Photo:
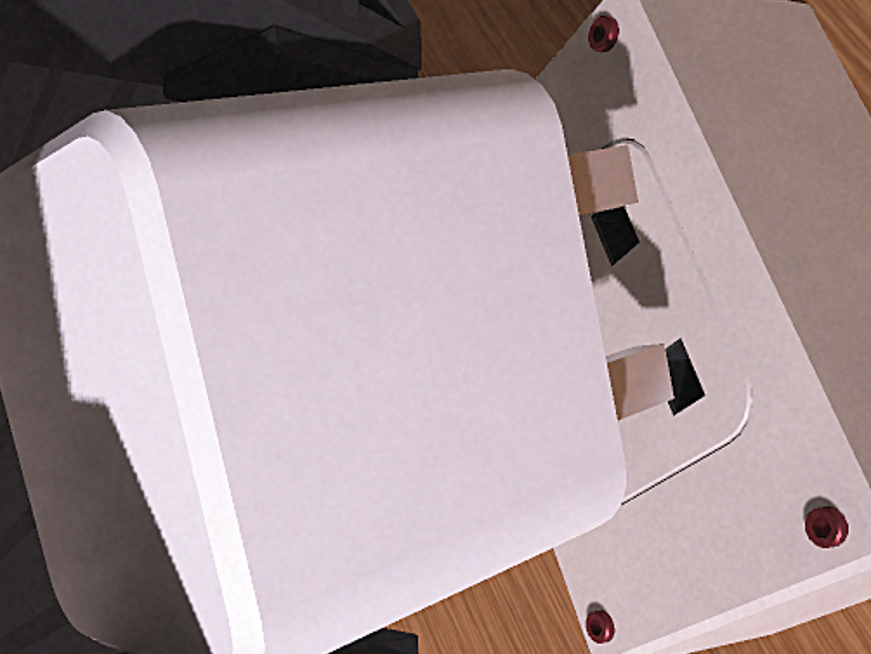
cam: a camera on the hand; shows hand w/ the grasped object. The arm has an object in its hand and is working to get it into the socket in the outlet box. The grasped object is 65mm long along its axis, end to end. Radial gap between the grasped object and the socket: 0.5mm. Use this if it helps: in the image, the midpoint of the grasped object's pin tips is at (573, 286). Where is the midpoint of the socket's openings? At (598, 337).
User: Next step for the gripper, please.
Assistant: Swing the object's tail end 10° toward the top of the picture and 7° further from the camera, pivoting on its tip. Roll it 25° anticlockwise, as seen from its tail end. Move the object 7 mm toward the bottom of the picture and 11 mm further from the camera. Then guide it straight in.
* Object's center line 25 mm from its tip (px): (418, 328)
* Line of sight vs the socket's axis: 46°
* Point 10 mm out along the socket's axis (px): (541, 339)
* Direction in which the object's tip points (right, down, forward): [0.80, -0.25, 0.55]
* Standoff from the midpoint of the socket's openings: 15 mm
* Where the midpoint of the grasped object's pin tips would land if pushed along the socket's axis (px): (664, 285)
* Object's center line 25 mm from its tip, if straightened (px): (397, 287)
